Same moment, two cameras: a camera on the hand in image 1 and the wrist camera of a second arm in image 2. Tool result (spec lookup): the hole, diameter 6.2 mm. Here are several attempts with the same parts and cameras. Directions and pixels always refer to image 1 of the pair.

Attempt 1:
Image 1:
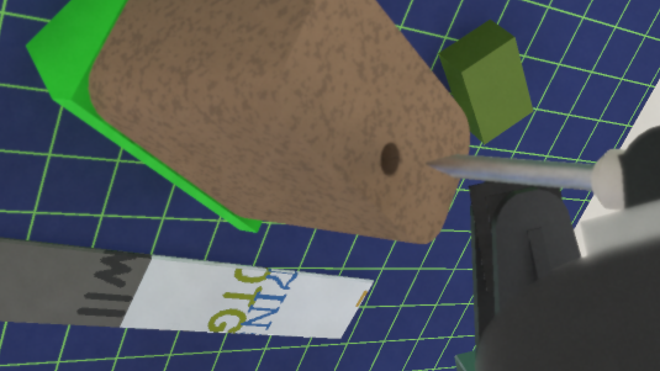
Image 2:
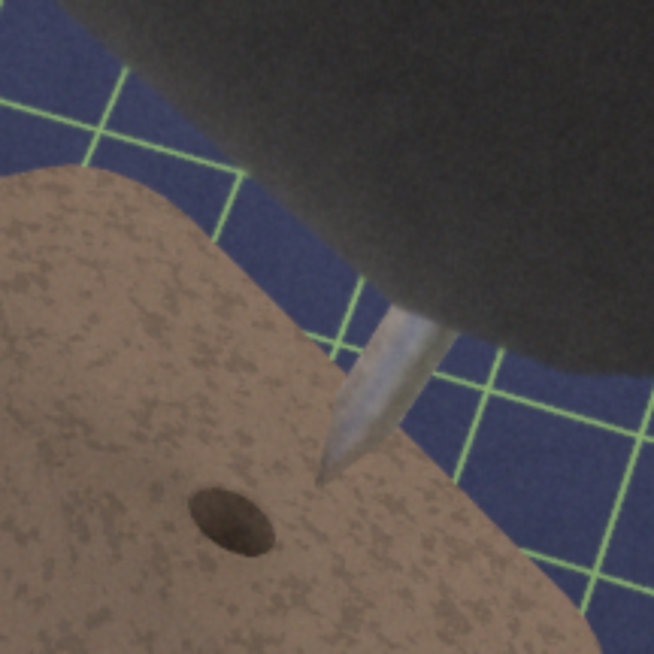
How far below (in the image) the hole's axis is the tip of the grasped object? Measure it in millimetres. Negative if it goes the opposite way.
0.2

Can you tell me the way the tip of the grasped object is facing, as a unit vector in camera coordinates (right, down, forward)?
[-0.81, -0.10, 0.57]

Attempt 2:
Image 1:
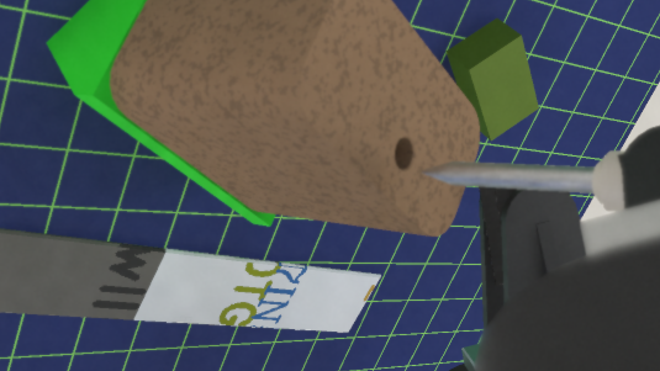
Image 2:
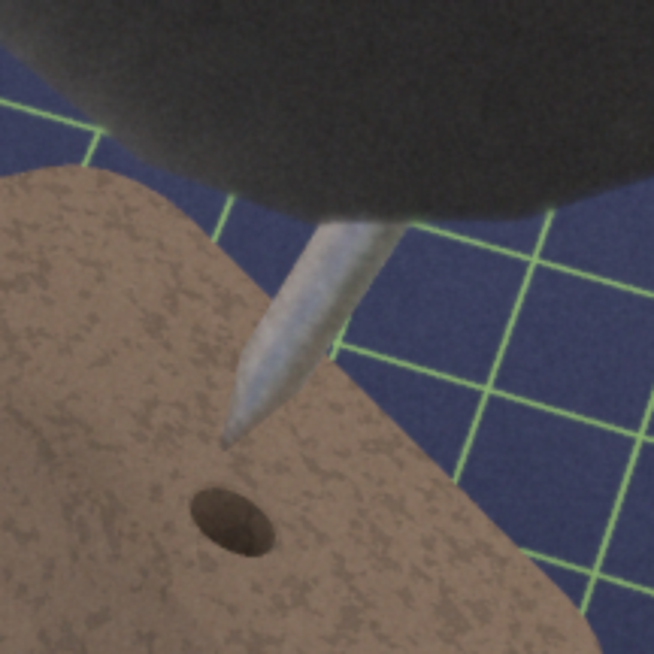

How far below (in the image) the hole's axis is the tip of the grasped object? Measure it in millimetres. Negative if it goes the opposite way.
3.1

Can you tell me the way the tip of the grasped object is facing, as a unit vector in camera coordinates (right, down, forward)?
[-0.83, -0.06, 0.55]

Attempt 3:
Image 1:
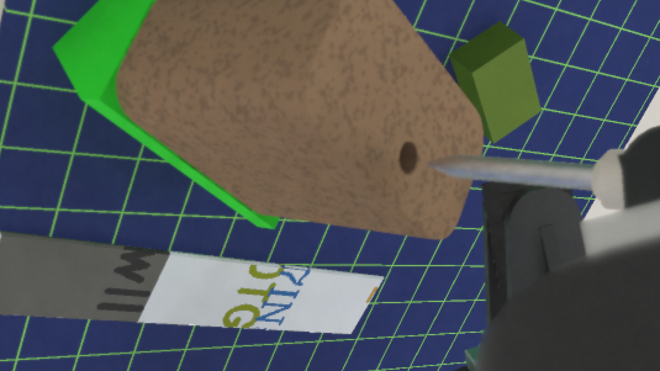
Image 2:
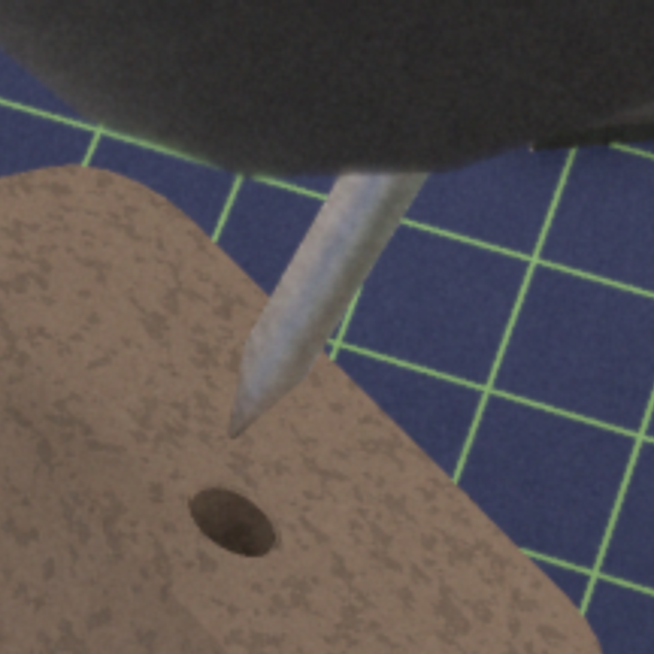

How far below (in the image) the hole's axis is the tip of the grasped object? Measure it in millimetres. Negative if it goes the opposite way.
0.8

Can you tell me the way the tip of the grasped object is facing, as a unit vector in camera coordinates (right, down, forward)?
[-0.81, -0.10, 0.57]

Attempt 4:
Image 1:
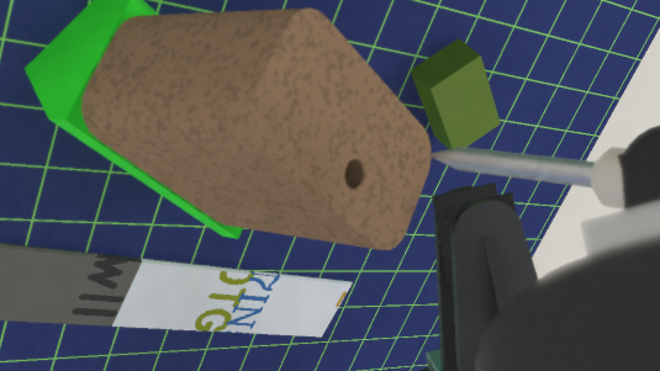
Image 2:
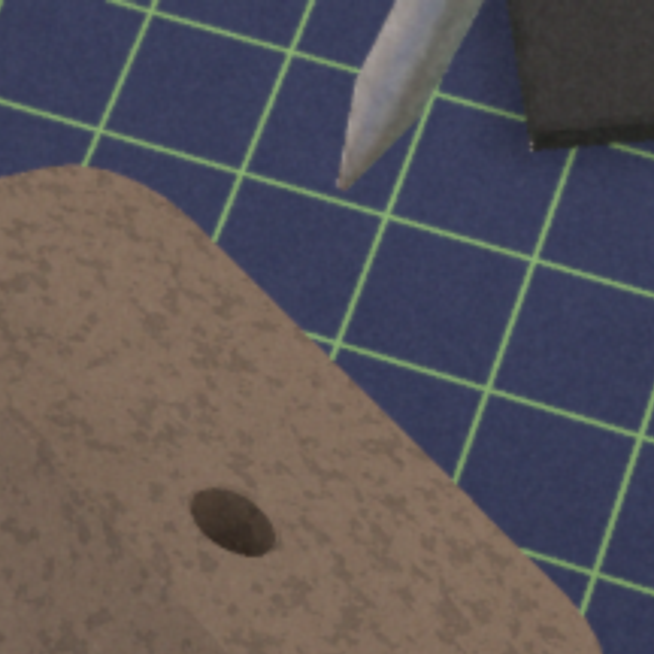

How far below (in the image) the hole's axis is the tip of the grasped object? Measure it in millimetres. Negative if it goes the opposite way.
-5.0

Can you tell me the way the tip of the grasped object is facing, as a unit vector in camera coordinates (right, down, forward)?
[-0.79, -0.13, 0.60]
